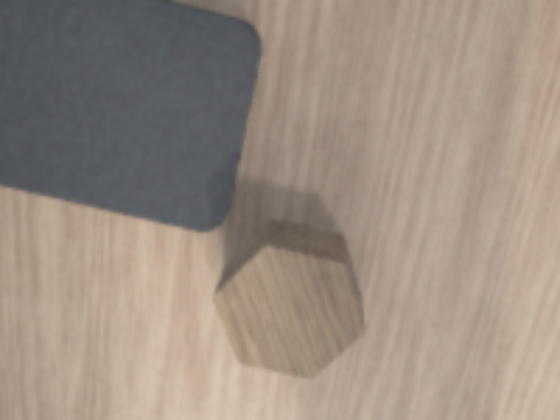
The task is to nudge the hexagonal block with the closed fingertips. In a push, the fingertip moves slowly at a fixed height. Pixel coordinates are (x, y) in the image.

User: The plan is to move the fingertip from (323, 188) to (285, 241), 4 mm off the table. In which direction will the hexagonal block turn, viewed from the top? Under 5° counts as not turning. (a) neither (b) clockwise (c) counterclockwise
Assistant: c
